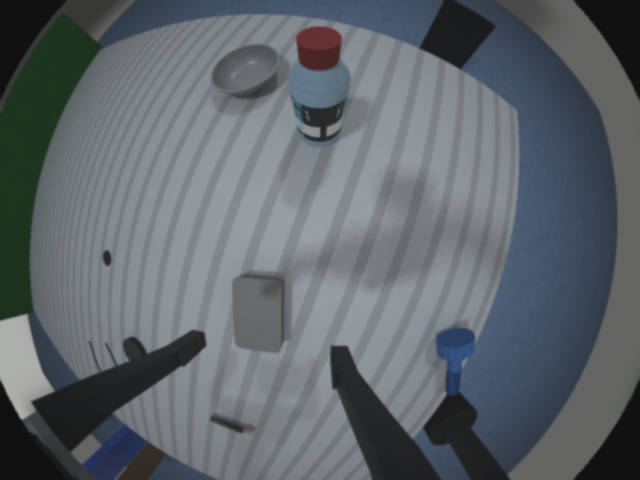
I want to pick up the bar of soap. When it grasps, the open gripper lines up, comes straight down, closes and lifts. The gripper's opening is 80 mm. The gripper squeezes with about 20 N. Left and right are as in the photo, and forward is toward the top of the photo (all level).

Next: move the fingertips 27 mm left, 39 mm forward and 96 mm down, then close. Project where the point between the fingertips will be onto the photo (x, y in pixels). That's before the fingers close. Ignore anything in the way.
(259, 265)

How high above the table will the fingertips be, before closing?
8 mm

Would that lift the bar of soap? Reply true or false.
false
